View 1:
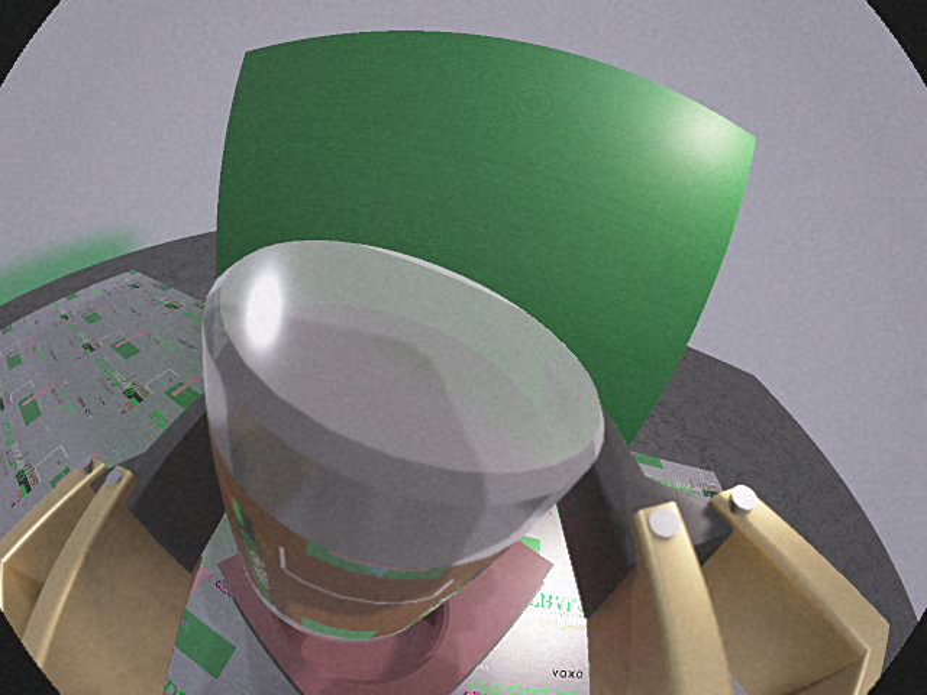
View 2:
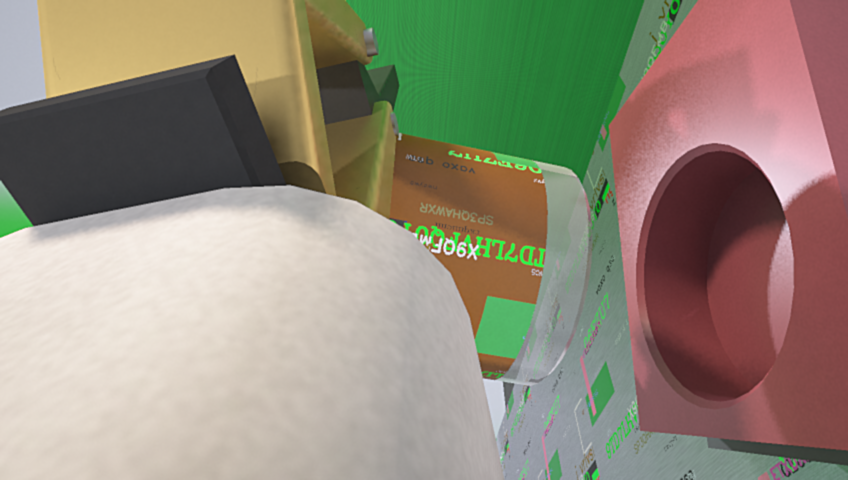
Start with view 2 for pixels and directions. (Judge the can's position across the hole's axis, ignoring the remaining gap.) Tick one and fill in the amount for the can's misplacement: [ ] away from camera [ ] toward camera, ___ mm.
Away from camera, 6.8 mm
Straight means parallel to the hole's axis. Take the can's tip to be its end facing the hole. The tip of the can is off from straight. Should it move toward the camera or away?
toward
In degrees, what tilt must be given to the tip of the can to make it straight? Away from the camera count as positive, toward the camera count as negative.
-5.2°
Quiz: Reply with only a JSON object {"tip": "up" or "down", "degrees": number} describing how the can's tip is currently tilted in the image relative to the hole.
{"tip": "down", "degrees": 7.6}
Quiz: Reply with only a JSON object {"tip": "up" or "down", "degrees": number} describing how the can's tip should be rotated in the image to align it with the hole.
{"tip": "up", "degrees": 7.6}
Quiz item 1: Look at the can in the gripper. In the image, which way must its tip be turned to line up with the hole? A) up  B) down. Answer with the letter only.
A
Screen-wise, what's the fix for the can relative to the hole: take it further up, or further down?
Take it further up on the screen.
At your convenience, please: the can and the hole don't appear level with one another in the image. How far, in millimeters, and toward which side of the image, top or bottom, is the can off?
Toward the bottom, 2.5 mm
